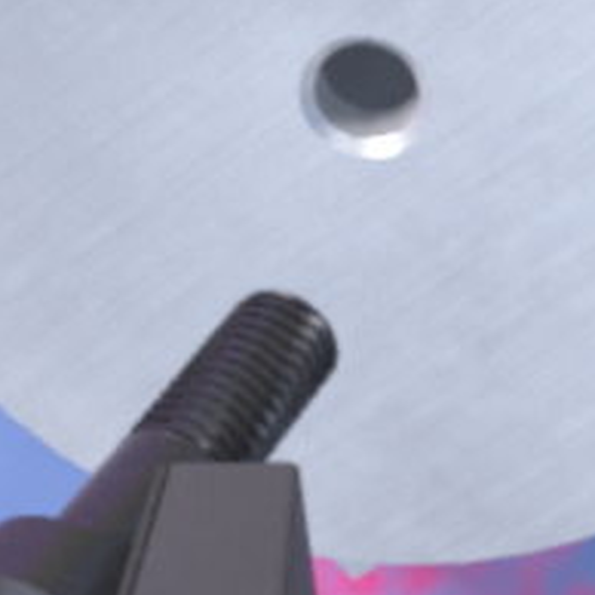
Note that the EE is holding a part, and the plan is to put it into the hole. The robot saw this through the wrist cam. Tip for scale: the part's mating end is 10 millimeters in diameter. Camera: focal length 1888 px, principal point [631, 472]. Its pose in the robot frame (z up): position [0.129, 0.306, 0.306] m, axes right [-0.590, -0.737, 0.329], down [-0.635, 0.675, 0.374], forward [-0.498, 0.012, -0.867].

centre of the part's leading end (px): [287, 335]
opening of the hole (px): [365, 97]
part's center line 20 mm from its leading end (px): [174, 477]
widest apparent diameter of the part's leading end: 115 px
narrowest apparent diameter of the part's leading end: 81 px
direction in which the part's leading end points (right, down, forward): [0.30, -0.60, 0.75]
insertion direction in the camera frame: [-0.01, -0.61, 0.79]
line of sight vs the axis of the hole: 27.4°
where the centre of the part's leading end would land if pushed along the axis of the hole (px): [345, 98]
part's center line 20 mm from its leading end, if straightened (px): [252, 481]

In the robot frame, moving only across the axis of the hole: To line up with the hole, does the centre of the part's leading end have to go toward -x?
yes

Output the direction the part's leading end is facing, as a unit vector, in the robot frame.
[-0.17, -0.61, -0.77]

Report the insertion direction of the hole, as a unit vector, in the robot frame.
[0.00, -0.40, -0.92]

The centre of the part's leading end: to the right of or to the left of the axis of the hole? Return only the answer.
left

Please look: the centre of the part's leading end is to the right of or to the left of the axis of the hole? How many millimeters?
left, 2.0 mm

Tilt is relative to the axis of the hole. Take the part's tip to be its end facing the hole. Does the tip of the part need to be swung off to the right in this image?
No.

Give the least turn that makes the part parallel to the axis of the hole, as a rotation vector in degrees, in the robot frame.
[15, -9, 4]

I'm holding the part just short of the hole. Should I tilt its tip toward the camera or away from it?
Away from the camera.

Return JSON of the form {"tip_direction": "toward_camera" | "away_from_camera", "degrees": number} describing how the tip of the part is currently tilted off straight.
{"tip_direction": "toward_camera", "degrees": 6.3}

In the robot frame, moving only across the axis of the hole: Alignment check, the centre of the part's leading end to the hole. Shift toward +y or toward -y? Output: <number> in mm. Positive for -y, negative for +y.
1.6
